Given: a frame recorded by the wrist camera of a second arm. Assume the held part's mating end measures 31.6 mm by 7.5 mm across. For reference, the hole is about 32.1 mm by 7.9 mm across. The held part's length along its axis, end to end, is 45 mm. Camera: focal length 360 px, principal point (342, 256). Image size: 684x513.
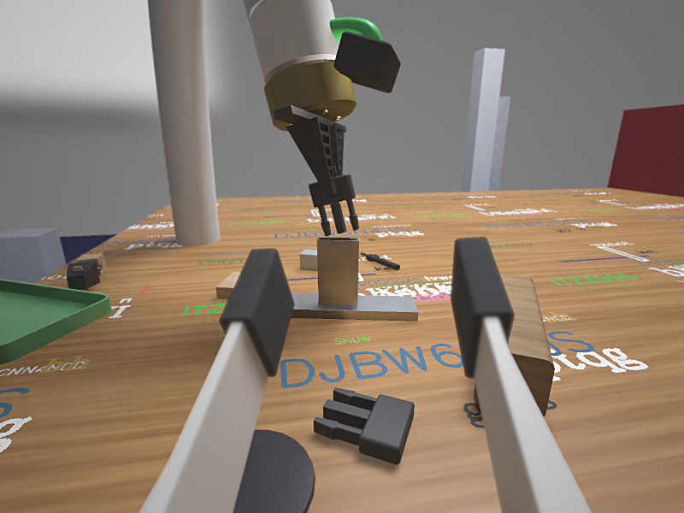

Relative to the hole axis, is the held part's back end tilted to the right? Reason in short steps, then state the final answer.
Leading end at (342, 232)
30 mm back along its center line: (333, 197)
If it were straight, that would be at (342, 196)
The difference has a component of 8.6 px to the left
At about 1.22 px/mm, that's 8.6 / 1.22 = 7.0 mm
Its back end leans asin(7.0 / 30) = 13° that way, so its leading end points to the right
Final answer: no

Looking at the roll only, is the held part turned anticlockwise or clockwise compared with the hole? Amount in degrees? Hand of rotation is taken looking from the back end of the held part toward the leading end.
clockwise, 13°

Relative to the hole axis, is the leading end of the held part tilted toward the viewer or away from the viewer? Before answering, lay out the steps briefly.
If it were straight, the held part would be seen about 77° from end-on
It's seen about 84° from end-on
Its back end leans 84 - 77 = 7° away from the viewer, so its leading end points toward the viewer
Final answer: toward
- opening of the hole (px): (338, 238)
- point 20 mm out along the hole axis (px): (338, 215)
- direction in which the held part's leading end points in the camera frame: [0.24, 0.96, 0.16]
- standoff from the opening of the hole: 4.1 mm
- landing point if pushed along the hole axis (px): (342, 237)
